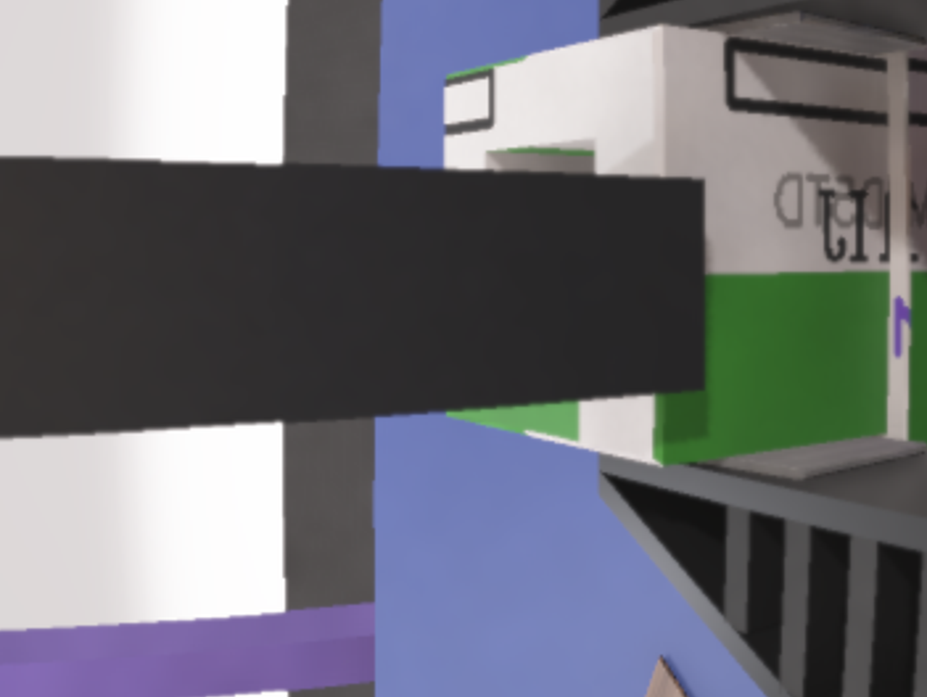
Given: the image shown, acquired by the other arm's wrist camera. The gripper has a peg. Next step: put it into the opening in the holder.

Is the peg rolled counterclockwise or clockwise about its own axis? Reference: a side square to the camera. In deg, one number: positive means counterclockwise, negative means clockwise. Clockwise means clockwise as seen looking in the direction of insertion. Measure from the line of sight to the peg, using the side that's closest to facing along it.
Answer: -2
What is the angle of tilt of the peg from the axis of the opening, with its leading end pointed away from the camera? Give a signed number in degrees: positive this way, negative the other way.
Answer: 0
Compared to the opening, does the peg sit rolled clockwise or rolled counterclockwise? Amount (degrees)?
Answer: 0°
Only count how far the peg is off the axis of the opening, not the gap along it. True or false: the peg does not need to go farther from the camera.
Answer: False
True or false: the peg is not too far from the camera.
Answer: True
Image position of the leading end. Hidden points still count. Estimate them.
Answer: x=640, y=282
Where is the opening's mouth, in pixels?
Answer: x=536, y=245
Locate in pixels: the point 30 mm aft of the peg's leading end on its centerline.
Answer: x=74, y=291
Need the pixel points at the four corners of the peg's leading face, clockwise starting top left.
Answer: x=582, y=186, x=705, y=178, x=704, y=390, x=582, y=373
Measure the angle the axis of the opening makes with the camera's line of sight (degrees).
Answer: 57°
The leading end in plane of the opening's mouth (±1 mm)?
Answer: Yes
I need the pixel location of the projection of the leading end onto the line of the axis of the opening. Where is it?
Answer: x=534, y=245
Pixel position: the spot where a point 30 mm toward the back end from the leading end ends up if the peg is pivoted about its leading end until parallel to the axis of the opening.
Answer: x=74, y=291
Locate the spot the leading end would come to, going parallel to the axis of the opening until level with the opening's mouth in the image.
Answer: x=642, y=282
